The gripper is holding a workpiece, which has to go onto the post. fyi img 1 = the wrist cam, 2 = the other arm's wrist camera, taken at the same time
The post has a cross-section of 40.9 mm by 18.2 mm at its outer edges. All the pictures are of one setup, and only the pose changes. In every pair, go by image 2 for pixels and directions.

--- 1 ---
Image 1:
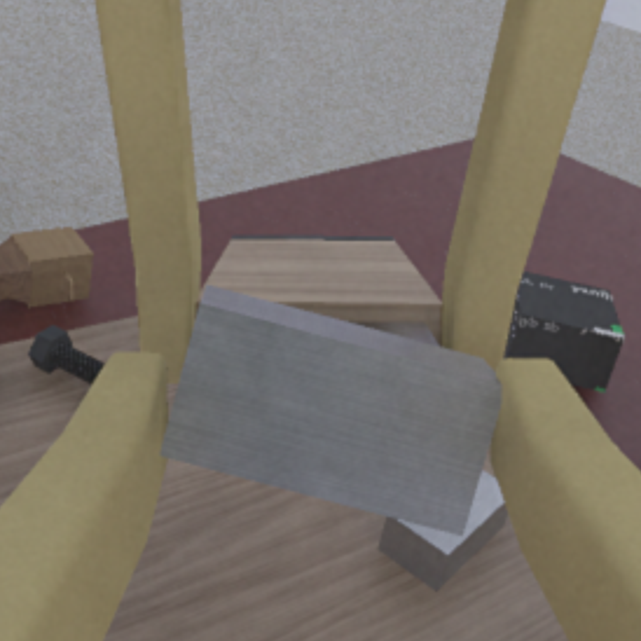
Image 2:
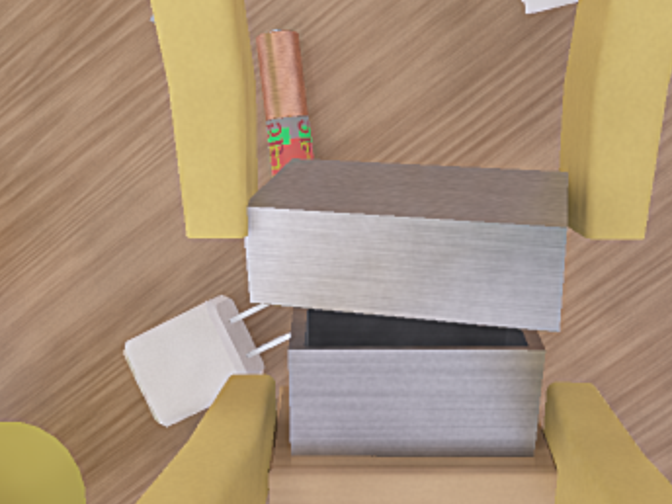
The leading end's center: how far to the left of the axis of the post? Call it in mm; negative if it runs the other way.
+0.4
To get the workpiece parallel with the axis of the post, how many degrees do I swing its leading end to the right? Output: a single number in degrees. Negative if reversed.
-2
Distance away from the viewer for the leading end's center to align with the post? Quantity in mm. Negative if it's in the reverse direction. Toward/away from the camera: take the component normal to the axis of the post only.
+4.2
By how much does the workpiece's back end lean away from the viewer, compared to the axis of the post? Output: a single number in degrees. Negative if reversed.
0
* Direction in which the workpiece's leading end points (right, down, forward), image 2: [0.03, 0.93, 0.38]

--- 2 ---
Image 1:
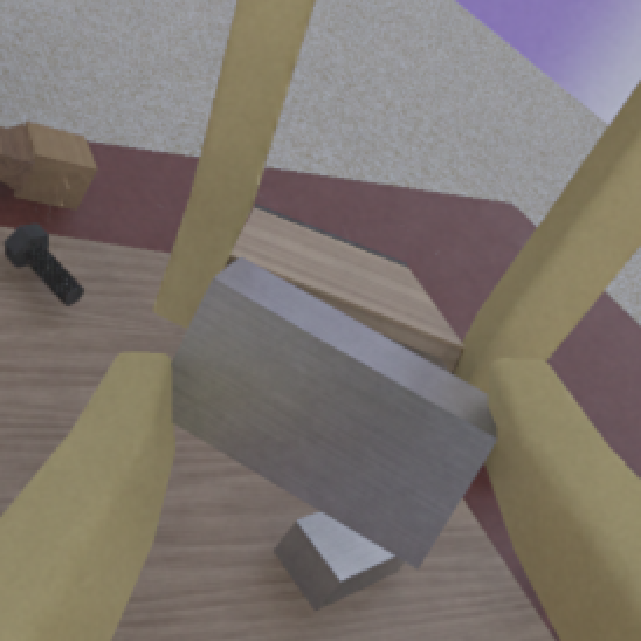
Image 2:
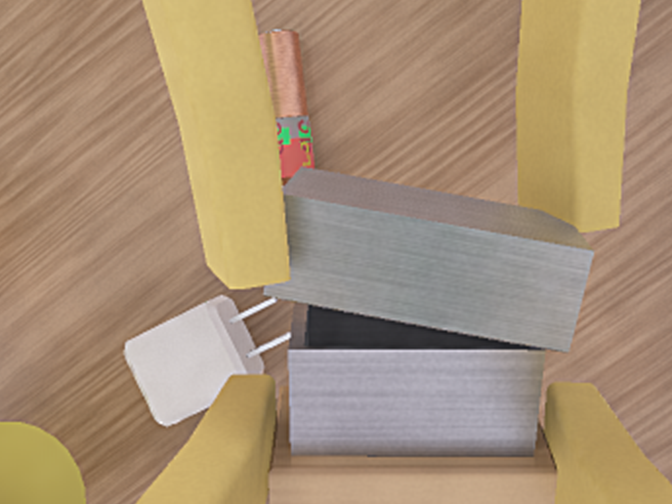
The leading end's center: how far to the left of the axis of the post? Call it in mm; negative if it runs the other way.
-0.2
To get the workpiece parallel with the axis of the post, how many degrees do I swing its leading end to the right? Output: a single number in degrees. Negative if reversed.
+8
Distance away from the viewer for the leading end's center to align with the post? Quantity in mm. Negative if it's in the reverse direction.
+3.1
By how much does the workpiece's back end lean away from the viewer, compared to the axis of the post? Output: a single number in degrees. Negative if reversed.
+9
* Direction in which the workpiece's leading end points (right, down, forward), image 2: [-0.17, 0.96, 0.24]

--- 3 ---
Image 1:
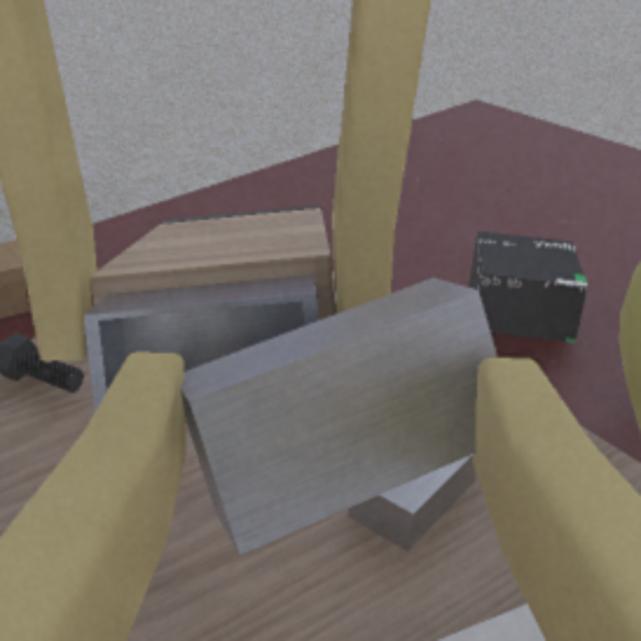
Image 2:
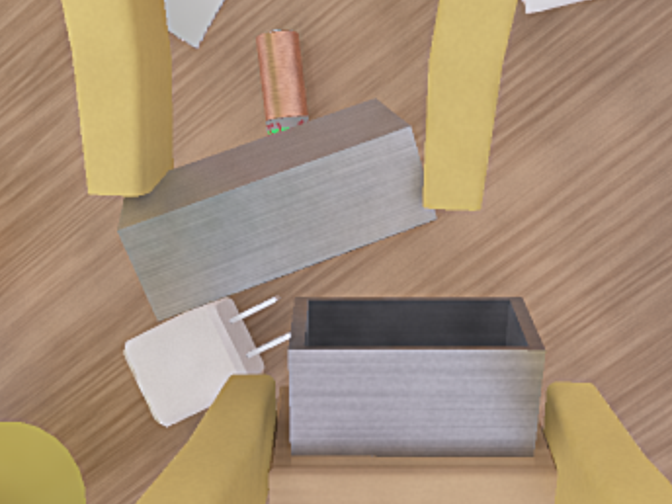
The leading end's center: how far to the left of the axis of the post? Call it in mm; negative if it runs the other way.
+20.8
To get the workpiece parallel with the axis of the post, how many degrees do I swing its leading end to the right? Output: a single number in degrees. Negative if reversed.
-17
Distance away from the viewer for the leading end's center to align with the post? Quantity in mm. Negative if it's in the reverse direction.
-4.8
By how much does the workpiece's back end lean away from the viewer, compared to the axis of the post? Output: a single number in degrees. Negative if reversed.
-1
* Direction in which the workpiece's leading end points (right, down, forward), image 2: [0.29, 0.88, 0.37]
